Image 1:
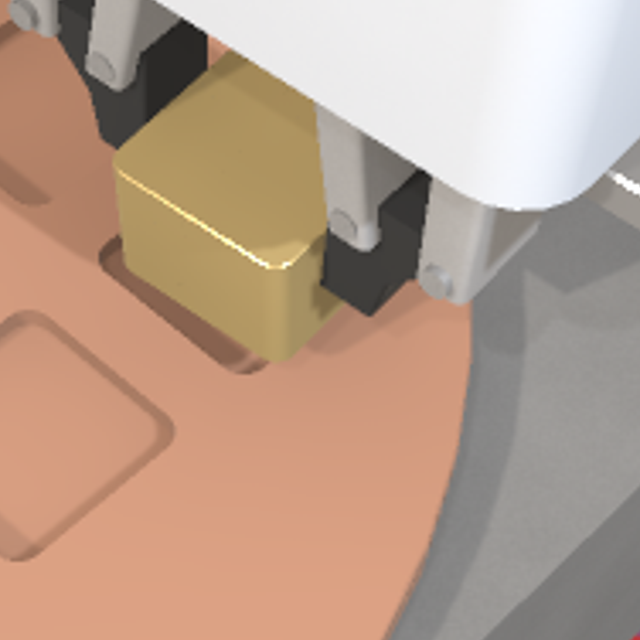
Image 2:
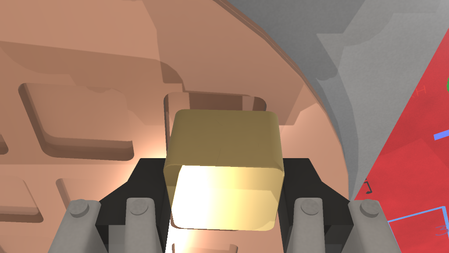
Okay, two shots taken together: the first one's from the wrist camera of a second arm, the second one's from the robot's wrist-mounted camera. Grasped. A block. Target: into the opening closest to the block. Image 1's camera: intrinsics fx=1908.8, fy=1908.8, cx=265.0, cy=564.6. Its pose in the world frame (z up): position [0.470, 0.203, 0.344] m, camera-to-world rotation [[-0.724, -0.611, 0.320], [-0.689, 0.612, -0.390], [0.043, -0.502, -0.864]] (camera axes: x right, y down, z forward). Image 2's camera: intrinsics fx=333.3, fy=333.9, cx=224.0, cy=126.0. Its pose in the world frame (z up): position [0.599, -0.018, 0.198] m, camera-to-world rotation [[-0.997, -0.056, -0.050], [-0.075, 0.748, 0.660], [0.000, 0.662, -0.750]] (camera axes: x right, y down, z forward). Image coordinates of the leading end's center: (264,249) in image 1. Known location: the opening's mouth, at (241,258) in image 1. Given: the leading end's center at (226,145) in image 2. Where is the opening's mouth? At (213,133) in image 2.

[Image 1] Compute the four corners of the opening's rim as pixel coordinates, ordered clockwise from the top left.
(86,257), (238,142), (394,259), (244,384)
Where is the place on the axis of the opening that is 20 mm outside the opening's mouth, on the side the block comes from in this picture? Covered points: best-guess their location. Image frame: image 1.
(245,170)
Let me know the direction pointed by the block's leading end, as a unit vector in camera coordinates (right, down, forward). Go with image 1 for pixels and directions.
[0.01, 0.50, 0.87]
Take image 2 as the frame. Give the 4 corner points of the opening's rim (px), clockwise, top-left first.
(162,91), (268,97), (254,167), (167,163)
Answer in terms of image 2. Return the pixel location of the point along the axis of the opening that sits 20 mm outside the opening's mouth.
(211,177)
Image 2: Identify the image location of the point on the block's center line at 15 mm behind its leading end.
(224,181)
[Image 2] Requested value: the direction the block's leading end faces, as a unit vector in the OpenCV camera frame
[0.04, -0.69, 0.72]
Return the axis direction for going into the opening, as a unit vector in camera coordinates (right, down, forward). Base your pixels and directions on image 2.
[0.00, -0.66, 0.75]
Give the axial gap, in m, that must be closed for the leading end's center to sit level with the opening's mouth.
0.0061 m
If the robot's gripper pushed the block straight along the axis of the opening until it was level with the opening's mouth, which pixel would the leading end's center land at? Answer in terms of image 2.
(226,133)
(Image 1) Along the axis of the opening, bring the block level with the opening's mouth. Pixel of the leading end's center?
(263,274)
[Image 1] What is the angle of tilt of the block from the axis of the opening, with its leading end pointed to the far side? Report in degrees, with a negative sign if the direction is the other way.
0
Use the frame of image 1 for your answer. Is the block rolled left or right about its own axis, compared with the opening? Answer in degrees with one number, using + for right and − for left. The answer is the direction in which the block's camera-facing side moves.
4
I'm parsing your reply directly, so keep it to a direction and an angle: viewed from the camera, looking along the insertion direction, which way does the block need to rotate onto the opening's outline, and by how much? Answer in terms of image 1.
clockwise 4°
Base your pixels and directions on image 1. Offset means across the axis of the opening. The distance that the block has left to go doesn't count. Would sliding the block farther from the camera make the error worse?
No
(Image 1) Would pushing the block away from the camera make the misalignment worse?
No
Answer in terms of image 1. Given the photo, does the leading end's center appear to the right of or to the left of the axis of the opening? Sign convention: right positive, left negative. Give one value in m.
0.0035
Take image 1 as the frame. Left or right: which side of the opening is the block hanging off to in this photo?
right
